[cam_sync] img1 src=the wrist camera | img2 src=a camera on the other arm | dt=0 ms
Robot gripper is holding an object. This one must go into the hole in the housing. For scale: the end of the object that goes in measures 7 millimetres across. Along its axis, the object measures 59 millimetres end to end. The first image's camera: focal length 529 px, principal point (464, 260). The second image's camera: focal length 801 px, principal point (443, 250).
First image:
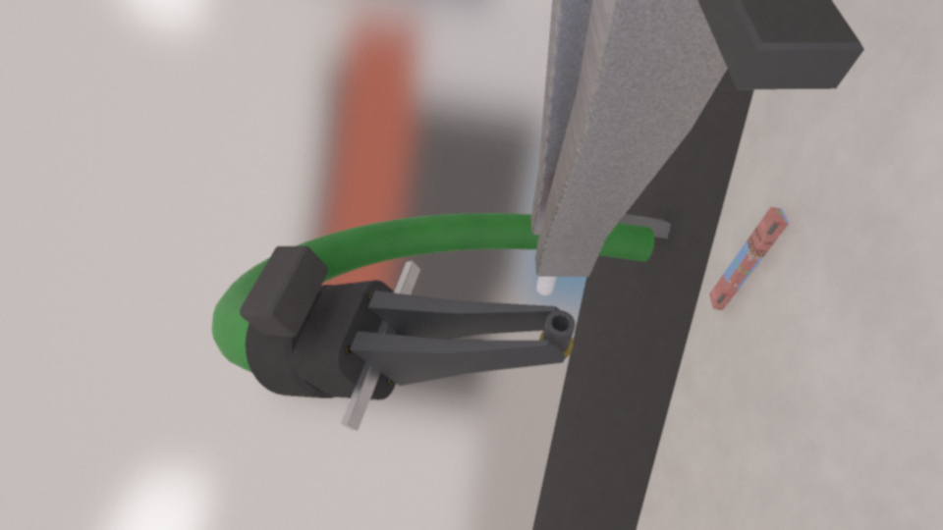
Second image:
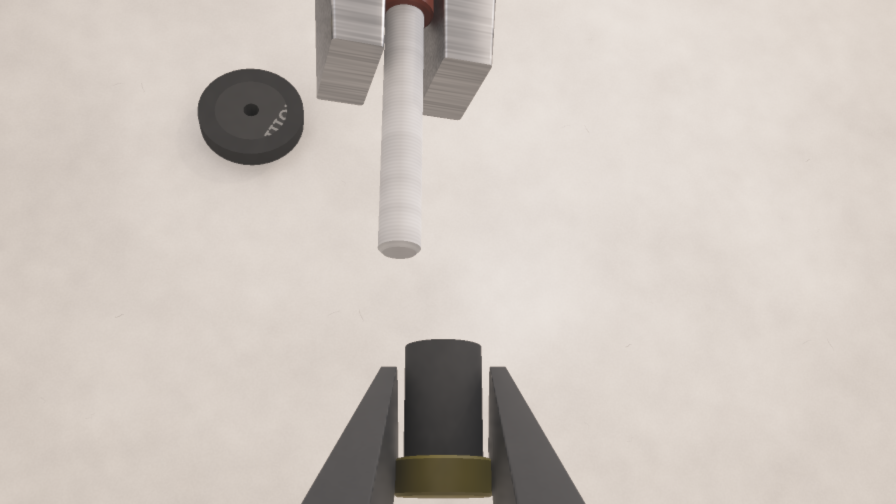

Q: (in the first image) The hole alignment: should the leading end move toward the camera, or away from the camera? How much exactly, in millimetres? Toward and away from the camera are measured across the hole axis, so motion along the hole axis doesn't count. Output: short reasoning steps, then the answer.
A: The first image: leading end at (544, 289), hole at (560, 323)
The second image: leading end at (399, 252), hole at (443, 347)
Let g be the gap along the axis, d the offset away from the first image's camera, and s the offset to the right in the first image
s ≈ -9.6 mm
In the first image it looks 12.3 mm out along the axis: 0.47 g + 0.88 d + 0.04 s = 12.3
In the second image it looks 15.1 mm out along the axis: 0.98 g - 0.21 s = 15.1
Solving: g = 13.4 mm, d = 7.3 mm
Answer: 7.3 mm toward

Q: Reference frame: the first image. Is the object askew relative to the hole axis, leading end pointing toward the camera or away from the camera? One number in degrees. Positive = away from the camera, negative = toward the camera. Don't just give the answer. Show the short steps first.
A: Leading end at (544, 289)
10 mm back along its center line: (547, 277)
If it were straight, that would be at (546, 276)
The difference has a component of 0.0 px toward the camera
At about 2.04 px/mm, that's 0.0 / 2.04 = 0.0 mm
Its tail end leans asin(0.0 / 10) = 0° that way
Answer: 0
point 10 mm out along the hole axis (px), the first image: (563, 312)
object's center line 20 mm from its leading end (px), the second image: (401, 143)
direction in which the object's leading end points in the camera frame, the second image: [0.00, 0.93, -0.36]
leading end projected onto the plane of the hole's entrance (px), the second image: (397, 334)
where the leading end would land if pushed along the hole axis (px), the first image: (542, 304)
